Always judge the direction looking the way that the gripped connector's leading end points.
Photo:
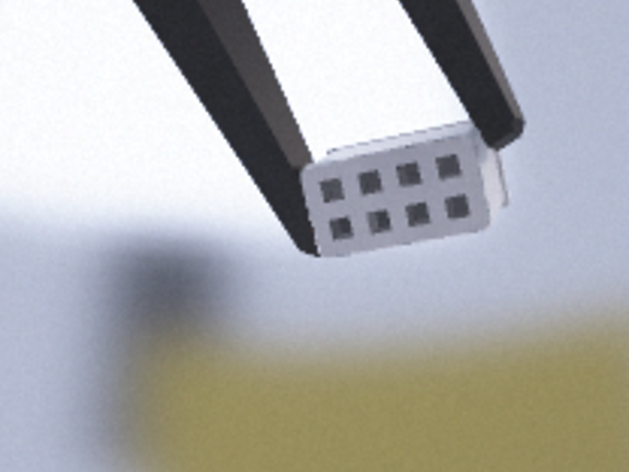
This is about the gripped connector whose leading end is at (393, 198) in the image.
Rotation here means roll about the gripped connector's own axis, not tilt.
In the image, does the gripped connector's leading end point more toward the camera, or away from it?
Toward
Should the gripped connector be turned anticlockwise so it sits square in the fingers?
No
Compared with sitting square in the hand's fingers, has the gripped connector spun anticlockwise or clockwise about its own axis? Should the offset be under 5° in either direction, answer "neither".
Anticlockwise
